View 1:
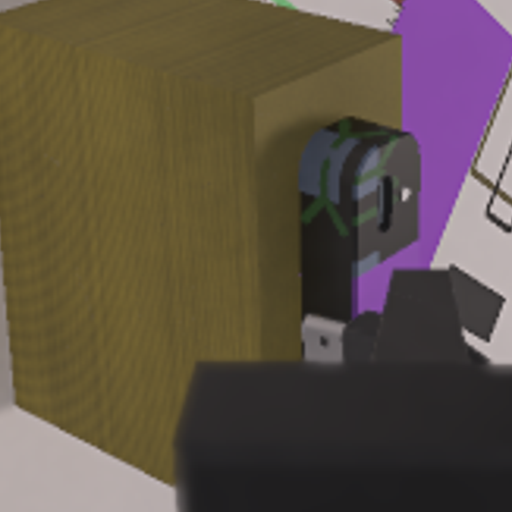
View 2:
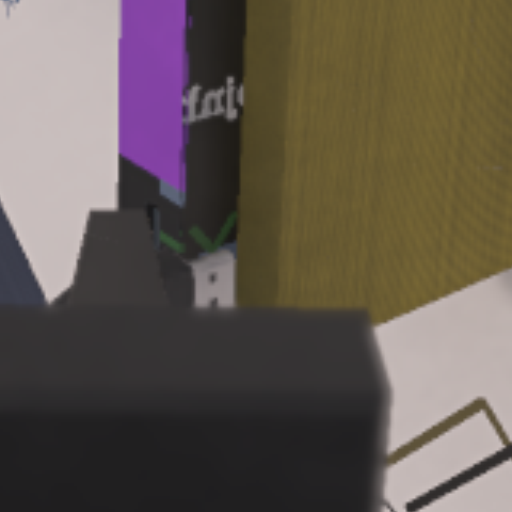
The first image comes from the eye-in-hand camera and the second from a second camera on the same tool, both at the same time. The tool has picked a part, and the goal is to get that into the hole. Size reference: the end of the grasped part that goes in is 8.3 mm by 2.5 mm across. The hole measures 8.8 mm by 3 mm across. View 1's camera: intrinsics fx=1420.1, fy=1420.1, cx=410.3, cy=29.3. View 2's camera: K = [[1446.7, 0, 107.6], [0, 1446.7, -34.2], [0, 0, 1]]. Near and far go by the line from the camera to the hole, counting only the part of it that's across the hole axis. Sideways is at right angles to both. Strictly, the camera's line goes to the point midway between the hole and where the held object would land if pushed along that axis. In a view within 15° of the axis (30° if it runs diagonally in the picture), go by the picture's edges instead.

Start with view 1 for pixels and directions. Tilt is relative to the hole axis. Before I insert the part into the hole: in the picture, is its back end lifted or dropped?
Lifted
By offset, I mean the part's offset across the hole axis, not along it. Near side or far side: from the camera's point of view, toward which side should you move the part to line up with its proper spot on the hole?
Far side
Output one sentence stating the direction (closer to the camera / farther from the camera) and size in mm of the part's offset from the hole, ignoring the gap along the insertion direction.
The part is 17 mm closer to the camera.
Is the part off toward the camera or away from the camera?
toward the camera
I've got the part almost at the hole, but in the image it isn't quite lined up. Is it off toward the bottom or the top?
bottom
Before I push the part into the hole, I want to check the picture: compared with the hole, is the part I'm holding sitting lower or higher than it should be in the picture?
lower
